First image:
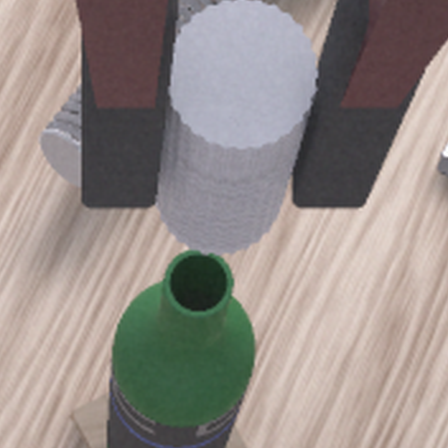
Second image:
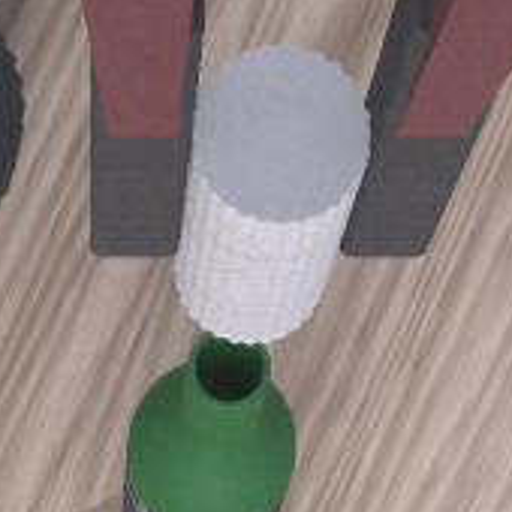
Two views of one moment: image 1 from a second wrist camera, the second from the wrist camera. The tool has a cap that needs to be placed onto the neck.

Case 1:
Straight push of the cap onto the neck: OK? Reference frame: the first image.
Yes. It's lined up and straight, so guide it straight on.
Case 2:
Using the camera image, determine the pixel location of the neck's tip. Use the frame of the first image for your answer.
(198, 282)
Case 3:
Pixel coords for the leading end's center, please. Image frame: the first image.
(218, 191)
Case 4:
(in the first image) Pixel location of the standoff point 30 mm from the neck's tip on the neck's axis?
(217, 193)
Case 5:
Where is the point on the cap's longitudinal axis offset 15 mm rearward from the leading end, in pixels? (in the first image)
(229, 134)
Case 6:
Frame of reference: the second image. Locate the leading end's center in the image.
(250, 268)
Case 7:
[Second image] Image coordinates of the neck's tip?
(229, 367)
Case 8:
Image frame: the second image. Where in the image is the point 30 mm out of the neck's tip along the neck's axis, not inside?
(252, 264)
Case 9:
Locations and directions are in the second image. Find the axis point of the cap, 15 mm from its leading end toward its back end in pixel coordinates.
(265, 203)
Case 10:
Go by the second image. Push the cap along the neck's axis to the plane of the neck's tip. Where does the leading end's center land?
(228, 370)
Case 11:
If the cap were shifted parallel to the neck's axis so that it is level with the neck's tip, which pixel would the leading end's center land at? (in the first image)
(199, 280)
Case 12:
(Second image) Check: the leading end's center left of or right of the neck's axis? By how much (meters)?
0.000 m
